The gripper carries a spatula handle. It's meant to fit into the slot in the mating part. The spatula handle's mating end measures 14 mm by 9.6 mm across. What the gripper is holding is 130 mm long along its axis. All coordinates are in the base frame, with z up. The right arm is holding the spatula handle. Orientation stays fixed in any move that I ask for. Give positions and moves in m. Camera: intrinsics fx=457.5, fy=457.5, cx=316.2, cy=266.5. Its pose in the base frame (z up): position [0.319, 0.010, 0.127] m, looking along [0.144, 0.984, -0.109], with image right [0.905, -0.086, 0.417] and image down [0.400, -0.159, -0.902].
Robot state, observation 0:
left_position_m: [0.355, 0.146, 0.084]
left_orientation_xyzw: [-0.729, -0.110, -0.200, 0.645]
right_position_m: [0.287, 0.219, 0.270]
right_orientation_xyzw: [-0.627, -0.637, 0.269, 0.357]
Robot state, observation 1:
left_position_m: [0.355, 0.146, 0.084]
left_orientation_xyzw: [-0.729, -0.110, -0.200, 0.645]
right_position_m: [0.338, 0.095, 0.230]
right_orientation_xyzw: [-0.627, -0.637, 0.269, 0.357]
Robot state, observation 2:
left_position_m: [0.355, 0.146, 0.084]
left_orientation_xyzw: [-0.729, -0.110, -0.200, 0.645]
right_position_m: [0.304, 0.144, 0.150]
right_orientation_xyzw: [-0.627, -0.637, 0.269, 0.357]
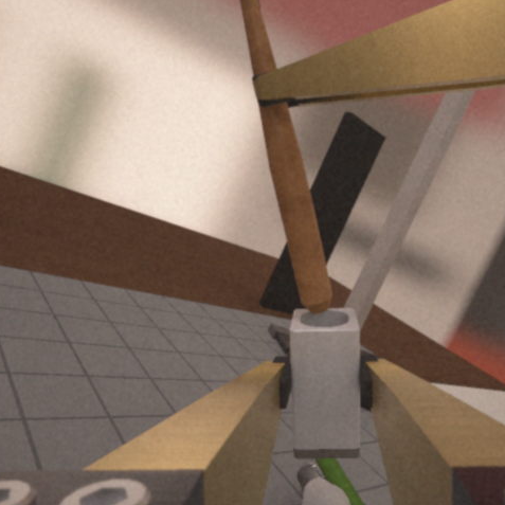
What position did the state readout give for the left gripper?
[0.355, 0.146, 0.084]
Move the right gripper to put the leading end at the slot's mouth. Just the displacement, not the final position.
[0.002, -0.004, -0.001]
